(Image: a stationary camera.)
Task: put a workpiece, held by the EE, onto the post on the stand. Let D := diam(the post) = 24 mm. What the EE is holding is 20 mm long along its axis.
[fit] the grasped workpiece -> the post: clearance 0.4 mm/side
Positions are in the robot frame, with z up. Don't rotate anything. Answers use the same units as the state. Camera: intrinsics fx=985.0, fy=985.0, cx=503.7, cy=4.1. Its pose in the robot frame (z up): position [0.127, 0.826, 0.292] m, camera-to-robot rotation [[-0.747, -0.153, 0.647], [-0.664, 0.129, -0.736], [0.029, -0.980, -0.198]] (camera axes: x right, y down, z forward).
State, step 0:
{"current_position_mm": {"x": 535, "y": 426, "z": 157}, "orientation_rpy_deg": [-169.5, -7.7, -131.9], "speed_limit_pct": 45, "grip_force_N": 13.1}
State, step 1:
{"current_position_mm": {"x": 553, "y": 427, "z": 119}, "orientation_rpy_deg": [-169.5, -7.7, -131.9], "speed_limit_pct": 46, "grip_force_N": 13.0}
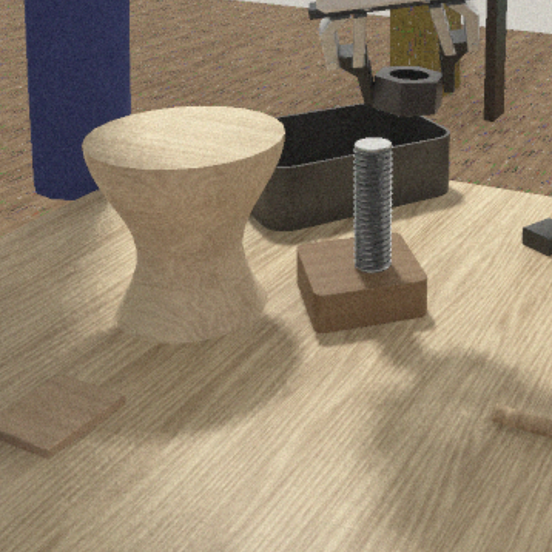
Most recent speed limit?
46%
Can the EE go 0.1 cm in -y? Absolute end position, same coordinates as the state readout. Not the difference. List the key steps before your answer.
Now at {"x": 553, "y": 427, "z": 119}
Move by {"x": 0, "y": -1, "z": 0}
x: 553 + 0 = 553
y: 427 - 1 = 426
z: 119 + 0 = 119
=> {"x": 553, "y": 426, "z": 119}
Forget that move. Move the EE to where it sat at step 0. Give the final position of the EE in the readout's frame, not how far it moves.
{"x": 535, "y": 426, "z": 157}
